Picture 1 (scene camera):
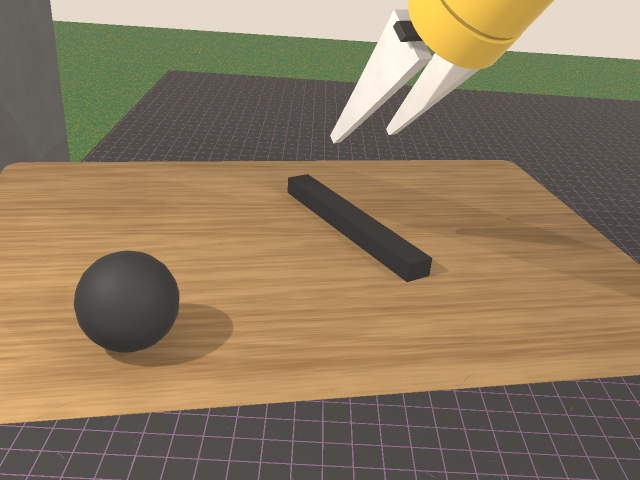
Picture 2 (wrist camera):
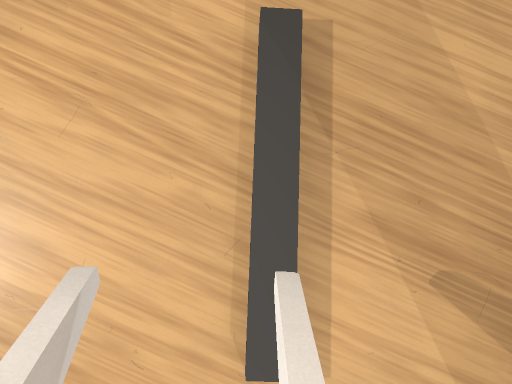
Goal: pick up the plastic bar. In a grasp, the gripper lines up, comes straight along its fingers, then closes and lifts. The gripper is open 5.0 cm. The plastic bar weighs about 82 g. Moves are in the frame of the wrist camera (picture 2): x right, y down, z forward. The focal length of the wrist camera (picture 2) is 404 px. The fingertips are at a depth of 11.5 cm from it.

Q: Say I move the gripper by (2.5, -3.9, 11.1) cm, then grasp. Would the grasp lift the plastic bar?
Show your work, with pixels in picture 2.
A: Open fingertips: (220, 163) and (309, 166)
Their height above the table: 1.3 cm
Way in: clear.
The fingers overlap it by 0.9 cm from their tips.
Width at the pads: 2.4 cm
Once gripped, the pads press on it head-on.
Weight: about 82 g
Center of mass: (275, 183)
The pads can hold that.
Answer: Yes.
